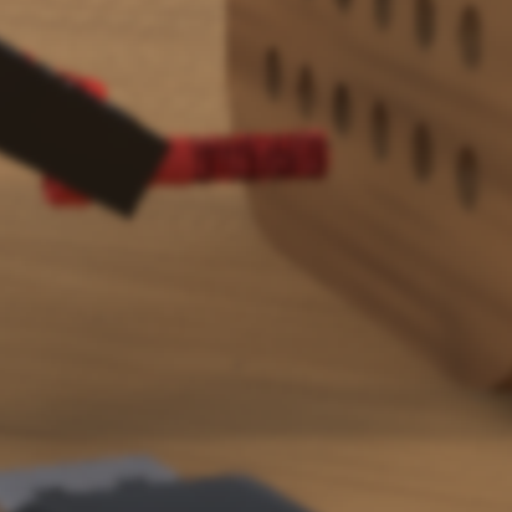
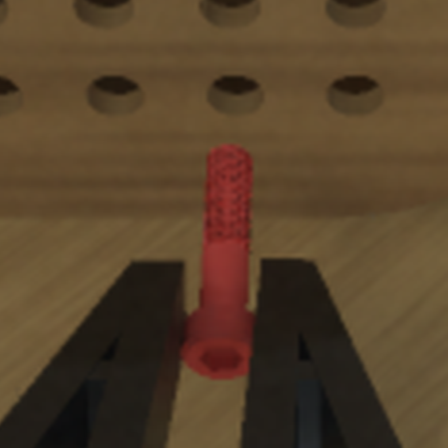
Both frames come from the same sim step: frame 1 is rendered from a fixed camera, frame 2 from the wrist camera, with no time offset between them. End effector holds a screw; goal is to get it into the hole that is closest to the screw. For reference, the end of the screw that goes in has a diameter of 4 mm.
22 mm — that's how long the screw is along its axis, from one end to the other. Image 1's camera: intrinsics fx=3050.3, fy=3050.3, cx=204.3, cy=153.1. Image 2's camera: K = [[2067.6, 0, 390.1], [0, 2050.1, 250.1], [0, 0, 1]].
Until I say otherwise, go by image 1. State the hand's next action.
It's lined up and straight, so guide it straight in.
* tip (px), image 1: (323, 155)
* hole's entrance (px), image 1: (422, 154)
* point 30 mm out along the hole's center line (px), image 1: (41, 170)
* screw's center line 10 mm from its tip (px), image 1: (197, 160)
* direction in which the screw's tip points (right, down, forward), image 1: [0.97, -0.04, 0.25]
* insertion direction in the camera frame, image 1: [0.97, -0.04, 0.25]
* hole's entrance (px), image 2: (235, 96)
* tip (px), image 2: (229, 159)
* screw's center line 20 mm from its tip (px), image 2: (221, 342)
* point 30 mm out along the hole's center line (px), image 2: (223, 364)
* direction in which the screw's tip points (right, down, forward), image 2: [-0.02, -0.75, 0.66]
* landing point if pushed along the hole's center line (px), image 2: (232, 94)
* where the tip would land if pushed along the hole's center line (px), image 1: (421, 151)
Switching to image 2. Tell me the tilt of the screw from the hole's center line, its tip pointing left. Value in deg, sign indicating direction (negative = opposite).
0
